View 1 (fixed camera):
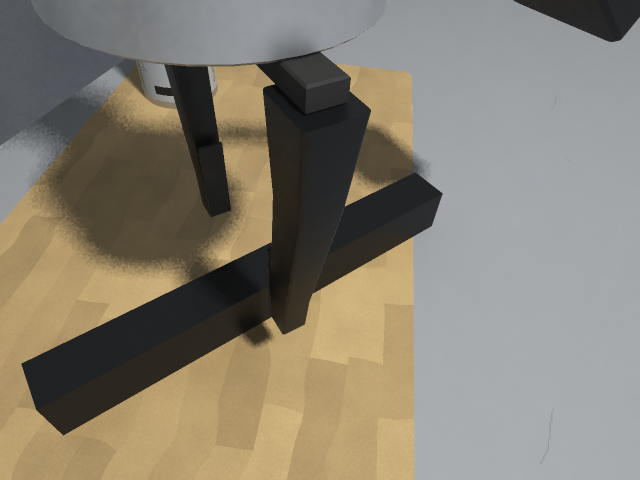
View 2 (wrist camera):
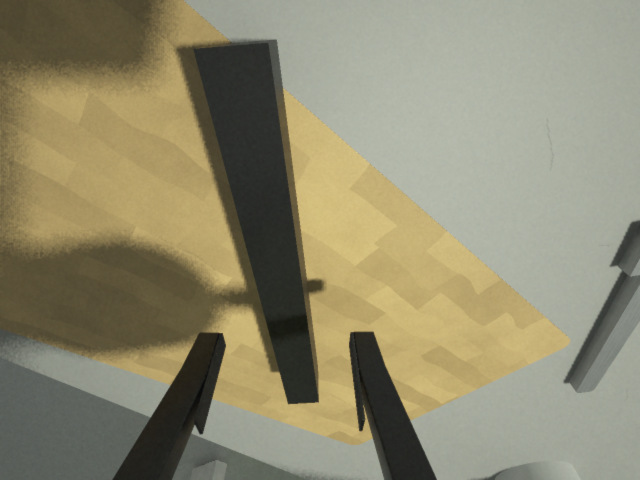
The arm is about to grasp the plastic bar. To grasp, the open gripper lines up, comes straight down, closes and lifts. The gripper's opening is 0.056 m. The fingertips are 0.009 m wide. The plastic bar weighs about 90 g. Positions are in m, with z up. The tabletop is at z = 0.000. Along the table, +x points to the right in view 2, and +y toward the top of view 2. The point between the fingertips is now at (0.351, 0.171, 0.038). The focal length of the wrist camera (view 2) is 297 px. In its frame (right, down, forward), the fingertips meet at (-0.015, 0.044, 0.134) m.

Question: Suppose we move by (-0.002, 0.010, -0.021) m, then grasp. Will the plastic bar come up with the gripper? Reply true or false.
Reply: true
